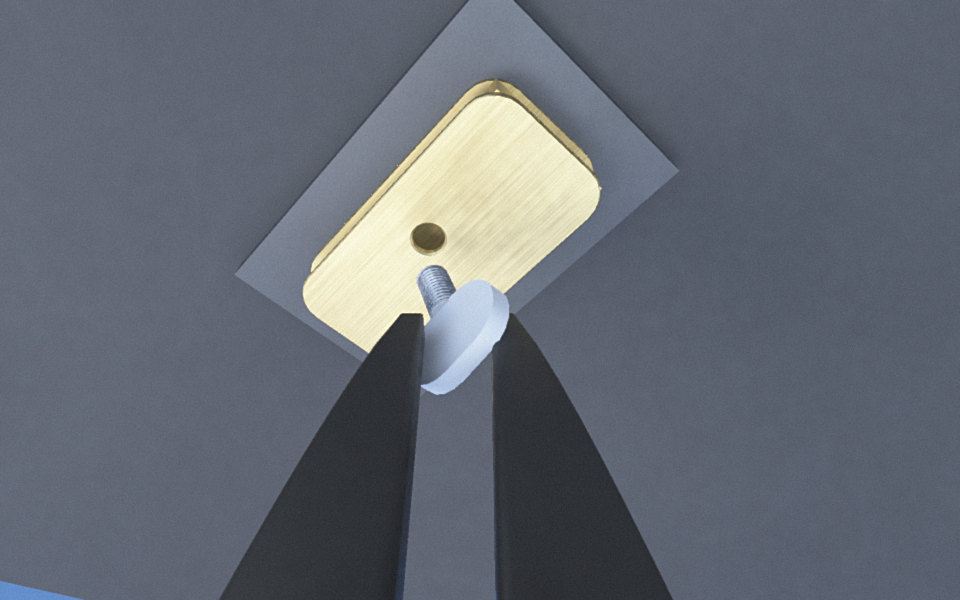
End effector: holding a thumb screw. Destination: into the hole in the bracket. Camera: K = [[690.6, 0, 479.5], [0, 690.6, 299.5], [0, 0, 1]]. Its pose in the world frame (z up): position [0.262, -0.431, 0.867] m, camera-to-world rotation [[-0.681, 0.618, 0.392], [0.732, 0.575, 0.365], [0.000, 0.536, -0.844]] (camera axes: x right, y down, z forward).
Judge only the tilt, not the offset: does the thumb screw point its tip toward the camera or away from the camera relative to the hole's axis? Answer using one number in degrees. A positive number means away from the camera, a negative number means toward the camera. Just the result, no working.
3.2
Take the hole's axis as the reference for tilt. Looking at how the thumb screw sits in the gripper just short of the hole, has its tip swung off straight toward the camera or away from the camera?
Its tip has swung 3.2° away from the camera.
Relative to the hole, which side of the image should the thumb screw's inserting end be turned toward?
Right
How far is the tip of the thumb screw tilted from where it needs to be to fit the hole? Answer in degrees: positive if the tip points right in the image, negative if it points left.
-14.8°
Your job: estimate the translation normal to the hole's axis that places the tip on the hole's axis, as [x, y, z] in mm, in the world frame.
[-1.2, -4.1, 0.0]
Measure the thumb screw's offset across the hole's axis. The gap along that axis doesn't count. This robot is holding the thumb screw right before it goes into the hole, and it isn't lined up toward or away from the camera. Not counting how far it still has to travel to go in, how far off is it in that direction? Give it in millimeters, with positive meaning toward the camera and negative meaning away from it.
-3 mm
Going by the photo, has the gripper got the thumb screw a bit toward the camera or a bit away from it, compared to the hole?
A bit away from the camera, 3 mm.
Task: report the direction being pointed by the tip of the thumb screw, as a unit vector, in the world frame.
[0.19, -0.18, -0.97]
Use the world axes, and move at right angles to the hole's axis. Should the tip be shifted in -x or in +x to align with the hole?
-x
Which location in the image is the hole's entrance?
(428, 239)
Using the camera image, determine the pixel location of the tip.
(432, 278)
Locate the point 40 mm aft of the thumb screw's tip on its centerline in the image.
(465, 356)
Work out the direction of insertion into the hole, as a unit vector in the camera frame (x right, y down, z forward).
[0.00, -0.54, 0.84]
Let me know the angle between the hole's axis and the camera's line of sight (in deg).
27.7 degrees
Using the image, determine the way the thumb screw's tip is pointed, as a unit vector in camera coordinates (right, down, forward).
[-0.26, -0.50, 0.82]
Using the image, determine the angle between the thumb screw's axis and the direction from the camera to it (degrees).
31.3 degrees
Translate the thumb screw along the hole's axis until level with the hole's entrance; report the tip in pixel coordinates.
(435, 249)
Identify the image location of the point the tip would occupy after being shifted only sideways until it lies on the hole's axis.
(424, 267)
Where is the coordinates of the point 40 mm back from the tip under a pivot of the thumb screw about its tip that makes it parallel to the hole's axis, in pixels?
(423, 361)
